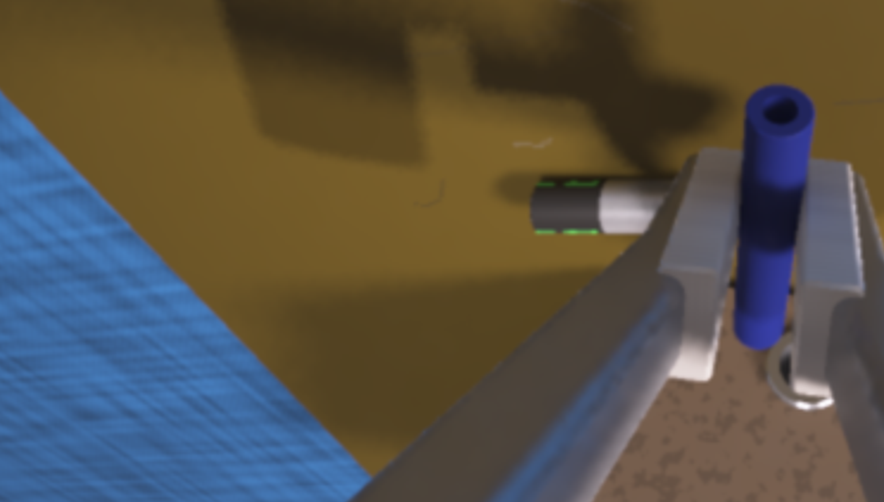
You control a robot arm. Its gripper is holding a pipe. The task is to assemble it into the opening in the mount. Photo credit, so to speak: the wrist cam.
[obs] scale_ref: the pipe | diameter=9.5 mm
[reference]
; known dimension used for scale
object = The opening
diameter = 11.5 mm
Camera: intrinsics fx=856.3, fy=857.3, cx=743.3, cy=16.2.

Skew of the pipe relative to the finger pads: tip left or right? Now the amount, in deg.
0°
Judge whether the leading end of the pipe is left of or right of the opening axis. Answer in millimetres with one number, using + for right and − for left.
-10.4
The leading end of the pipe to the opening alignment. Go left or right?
Right
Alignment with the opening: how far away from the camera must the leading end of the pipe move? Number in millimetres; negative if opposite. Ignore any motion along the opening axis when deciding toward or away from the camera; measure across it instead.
3.8
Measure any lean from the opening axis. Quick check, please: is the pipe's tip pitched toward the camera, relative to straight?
No
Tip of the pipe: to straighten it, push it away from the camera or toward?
Toward
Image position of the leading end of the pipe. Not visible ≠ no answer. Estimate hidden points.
(758, 324)
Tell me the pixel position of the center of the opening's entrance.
(807, 365)
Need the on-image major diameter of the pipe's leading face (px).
51
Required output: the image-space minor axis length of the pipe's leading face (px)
48
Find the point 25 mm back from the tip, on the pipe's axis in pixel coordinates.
(765, 256)
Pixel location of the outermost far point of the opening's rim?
(809, 340)
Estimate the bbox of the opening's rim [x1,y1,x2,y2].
[778, 340, 835, 393]
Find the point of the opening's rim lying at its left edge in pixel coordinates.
(779, 361)
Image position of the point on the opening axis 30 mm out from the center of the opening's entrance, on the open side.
(821, 278)
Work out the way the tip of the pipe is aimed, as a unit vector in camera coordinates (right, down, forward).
[-0.03, 0.71, 0.71]
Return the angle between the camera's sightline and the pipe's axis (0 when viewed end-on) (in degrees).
25
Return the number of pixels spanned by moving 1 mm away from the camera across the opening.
4.6
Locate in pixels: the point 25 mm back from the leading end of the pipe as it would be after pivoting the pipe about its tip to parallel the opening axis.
(765, 242)
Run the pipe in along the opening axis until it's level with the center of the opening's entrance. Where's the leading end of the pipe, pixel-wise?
(753, 374)
